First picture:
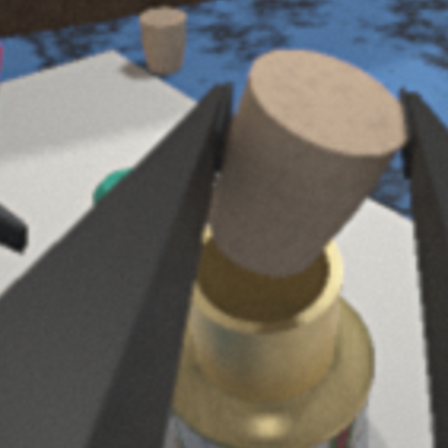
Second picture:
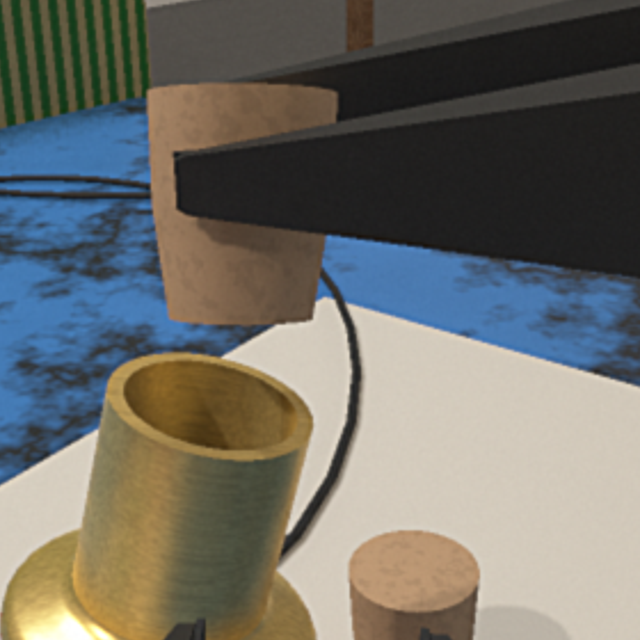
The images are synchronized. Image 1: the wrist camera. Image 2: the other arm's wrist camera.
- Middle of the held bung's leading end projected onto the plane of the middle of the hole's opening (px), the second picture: (221, 402)
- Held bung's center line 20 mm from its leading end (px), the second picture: (241, 202)
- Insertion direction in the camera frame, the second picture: [-0.21, 0.91, 0.36]
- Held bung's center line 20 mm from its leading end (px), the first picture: (296, 168)
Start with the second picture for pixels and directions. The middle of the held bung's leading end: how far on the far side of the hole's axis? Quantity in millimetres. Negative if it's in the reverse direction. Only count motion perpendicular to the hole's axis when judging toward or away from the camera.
0.9
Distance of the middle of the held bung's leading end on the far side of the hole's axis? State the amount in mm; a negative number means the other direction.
0.9
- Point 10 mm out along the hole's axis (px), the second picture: (222, 353)
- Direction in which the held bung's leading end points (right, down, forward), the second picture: [-0.01, 1.00, 0.05]
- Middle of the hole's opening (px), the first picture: (262, 267)
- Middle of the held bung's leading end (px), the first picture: (263, 232)
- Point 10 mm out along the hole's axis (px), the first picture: (261, 243)
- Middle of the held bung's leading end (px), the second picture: (241, 318)
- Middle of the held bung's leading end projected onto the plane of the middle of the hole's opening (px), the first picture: (264, 274)
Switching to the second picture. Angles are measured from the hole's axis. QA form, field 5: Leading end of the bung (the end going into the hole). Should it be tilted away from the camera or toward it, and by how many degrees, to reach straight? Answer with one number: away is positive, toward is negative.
18°
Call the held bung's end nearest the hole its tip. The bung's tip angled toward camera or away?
toward
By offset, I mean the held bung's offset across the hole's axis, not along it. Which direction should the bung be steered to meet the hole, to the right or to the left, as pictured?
It should be steered to the left.
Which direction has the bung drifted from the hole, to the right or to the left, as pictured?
It has drifted to the right.
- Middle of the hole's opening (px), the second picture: (211, 402)
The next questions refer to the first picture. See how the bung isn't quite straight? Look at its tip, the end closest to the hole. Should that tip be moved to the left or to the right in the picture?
Right
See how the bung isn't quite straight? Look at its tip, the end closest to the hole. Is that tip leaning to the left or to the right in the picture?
Left
